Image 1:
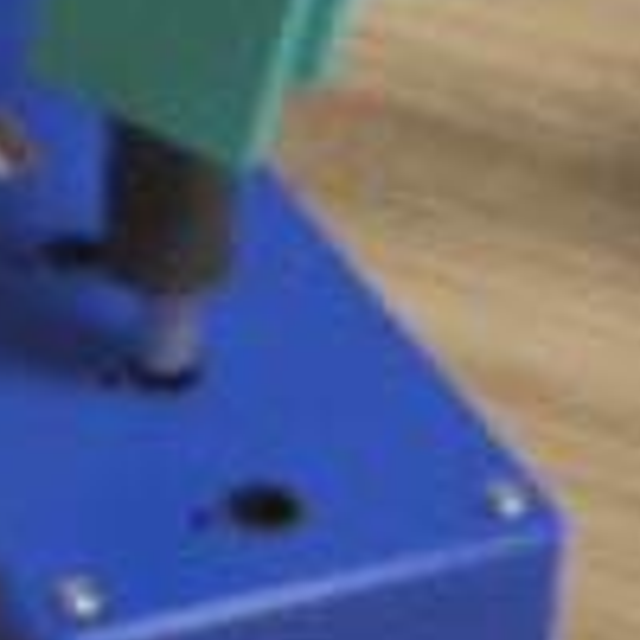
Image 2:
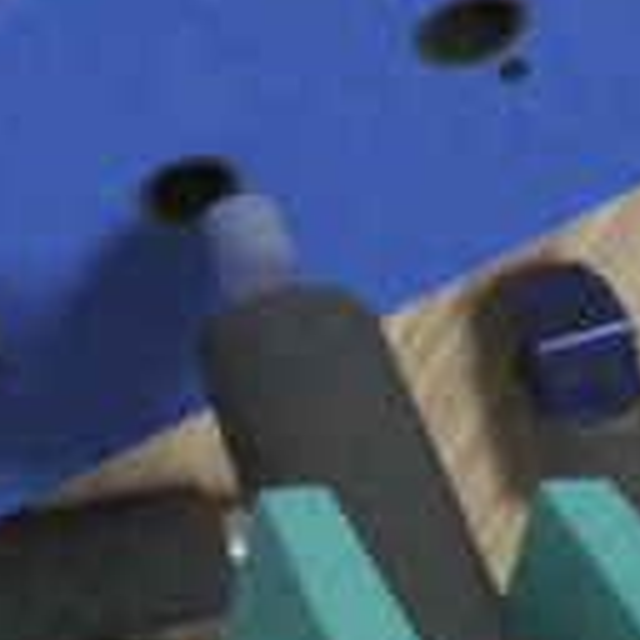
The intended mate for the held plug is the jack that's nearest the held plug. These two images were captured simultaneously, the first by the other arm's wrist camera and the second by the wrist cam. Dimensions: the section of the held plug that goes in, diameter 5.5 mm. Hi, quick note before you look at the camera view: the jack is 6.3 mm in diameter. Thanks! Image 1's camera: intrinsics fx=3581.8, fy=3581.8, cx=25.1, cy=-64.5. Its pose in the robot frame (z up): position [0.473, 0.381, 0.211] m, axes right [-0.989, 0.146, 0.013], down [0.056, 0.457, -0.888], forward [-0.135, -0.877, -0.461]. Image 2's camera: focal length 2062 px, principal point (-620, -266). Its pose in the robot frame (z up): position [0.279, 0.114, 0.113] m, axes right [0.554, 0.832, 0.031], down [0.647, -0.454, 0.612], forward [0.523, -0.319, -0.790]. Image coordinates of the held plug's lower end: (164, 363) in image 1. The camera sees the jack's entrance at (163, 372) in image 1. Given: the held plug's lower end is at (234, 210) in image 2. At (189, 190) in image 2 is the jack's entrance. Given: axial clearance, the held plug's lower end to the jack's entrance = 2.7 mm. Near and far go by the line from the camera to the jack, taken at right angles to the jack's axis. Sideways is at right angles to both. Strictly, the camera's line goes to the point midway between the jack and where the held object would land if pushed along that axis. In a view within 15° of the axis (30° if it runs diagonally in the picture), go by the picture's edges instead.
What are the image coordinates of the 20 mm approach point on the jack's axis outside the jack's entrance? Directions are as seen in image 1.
(170, 195)

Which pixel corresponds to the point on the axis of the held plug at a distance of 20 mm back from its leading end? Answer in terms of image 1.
(170, 179)

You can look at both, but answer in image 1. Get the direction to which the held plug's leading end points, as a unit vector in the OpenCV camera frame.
[-0.01, 0.90, 0.43]

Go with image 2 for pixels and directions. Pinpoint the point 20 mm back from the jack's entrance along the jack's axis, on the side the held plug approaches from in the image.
(291, 425)

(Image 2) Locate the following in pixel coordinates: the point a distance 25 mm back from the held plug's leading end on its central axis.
(359, 527)

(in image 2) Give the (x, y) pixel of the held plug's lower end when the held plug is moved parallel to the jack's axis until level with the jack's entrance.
(221, 181)

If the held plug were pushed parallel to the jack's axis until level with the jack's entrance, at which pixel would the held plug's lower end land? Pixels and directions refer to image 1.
(163, 386)

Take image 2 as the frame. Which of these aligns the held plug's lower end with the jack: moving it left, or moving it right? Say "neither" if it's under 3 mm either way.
neither

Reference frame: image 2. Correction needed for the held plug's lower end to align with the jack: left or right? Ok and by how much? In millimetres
left, 2.3 mm

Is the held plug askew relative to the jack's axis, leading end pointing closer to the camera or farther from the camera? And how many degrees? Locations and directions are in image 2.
0°
